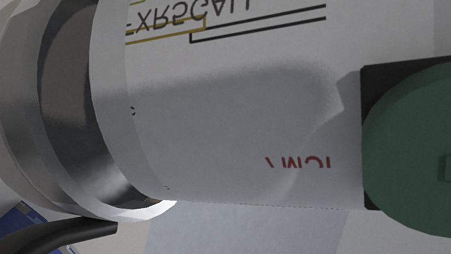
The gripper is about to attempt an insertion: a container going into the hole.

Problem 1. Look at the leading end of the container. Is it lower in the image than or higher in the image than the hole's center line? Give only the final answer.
Higher

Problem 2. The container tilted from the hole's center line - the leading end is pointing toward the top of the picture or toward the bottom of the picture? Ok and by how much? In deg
Up, 1.6 degrees

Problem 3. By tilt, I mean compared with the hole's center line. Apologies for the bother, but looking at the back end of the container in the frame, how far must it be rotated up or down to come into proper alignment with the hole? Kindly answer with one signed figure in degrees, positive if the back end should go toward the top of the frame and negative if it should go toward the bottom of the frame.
+1.6°

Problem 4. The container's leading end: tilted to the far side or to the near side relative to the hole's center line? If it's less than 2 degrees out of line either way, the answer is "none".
Near side

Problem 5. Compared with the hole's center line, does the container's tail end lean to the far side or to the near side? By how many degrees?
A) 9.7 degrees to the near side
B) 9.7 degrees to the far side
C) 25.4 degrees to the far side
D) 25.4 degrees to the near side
B

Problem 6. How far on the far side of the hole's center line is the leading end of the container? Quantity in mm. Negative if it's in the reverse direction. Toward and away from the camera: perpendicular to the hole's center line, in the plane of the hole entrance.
+2
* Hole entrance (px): (141, 96)
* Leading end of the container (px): (161, 88)
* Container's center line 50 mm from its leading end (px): (396, 60)
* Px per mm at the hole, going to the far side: 2.8
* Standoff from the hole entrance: 5 mm
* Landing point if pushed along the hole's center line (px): (146, 90)
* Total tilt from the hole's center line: 9.8 degrees
